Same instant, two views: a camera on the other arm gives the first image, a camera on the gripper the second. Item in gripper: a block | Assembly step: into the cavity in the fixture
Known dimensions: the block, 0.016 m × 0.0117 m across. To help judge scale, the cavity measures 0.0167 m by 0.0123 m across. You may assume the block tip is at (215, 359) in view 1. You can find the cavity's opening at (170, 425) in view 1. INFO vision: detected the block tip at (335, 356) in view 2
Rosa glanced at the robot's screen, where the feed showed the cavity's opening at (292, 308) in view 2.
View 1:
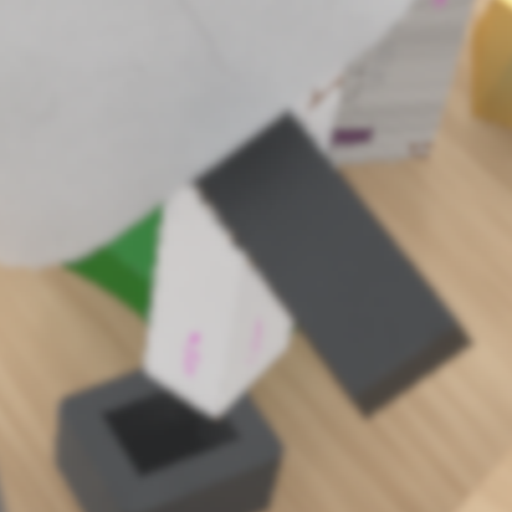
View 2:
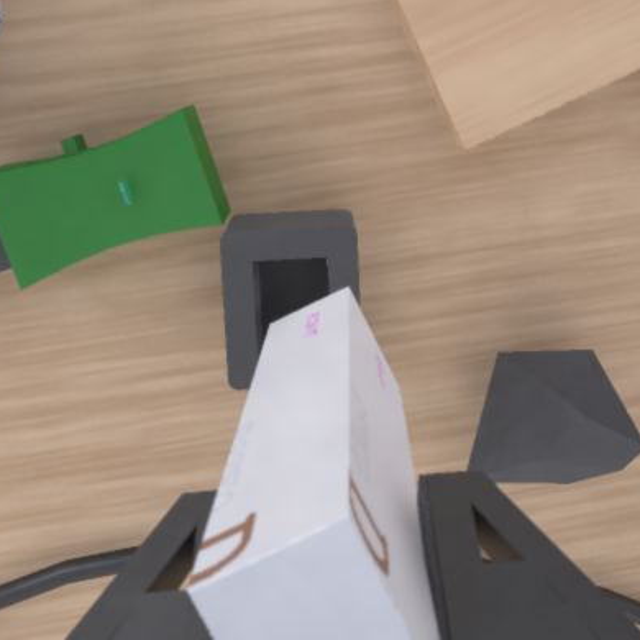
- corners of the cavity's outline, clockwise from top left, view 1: (100, 413), (199, 375), (241, 438), (140, 478)
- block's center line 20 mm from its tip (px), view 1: (232, 258)
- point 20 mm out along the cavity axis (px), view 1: (184, 342)
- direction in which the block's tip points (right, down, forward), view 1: [0.00, 0.68, 0.74]
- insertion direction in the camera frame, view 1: [-0.01, 0.64, 0.77]
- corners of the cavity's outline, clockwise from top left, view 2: (252, 261), (327, 257), (332, 354), (257, 359)
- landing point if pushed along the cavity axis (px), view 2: (332, 302)
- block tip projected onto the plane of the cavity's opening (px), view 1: (196, 458)
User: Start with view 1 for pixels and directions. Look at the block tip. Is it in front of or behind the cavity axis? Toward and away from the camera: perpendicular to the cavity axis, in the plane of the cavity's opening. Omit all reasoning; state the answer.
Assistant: in front
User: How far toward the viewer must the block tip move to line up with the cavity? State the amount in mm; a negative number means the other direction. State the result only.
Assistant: -4.8
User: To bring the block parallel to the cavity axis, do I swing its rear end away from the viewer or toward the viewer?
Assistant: toward
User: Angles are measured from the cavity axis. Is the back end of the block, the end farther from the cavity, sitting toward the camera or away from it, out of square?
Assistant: Away from it
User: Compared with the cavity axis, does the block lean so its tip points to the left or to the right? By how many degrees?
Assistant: right, 1°
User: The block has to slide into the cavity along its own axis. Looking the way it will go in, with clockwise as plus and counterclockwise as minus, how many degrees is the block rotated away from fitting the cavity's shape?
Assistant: -24°
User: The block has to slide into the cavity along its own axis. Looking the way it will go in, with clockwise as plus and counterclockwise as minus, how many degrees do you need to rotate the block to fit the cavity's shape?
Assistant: +24°
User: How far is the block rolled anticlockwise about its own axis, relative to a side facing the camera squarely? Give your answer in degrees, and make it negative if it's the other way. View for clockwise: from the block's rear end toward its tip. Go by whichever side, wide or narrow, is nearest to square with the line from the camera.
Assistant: -29
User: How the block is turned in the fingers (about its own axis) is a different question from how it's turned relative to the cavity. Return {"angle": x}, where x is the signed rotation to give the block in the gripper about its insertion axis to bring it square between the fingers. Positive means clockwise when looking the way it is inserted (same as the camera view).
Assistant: {"angle": 24}
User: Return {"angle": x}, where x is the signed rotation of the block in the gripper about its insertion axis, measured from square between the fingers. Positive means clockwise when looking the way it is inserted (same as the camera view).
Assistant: {"angle": -24}
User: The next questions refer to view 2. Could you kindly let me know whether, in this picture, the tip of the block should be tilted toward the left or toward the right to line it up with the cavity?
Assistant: The tip should be tilted toward the left.
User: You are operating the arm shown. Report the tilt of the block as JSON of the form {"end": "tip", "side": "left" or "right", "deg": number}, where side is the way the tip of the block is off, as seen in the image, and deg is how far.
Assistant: {"end": "tip", "side": "right", "deg": 2}
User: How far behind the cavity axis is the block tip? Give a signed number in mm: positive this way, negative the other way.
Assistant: -1.0
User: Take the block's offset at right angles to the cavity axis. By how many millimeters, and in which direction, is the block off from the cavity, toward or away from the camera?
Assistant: 1.0 mm toward the camera
